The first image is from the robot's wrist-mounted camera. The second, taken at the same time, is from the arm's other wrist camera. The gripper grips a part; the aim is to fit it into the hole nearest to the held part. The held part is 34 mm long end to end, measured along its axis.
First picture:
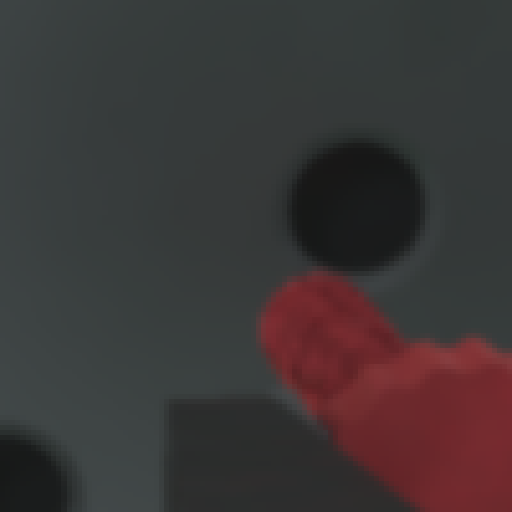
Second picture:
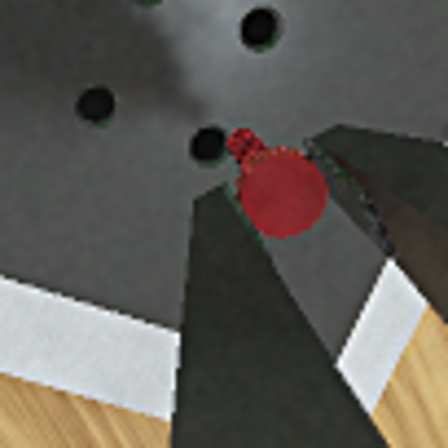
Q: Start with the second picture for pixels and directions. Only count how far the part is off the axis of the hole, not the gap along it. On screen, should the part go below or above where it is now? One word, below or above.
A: below
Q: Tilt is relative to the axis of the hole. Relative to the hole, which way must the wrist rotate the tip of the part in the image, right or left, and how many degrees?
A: Left, 8 degrees
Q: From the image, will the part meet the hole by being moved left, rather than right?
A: Yes
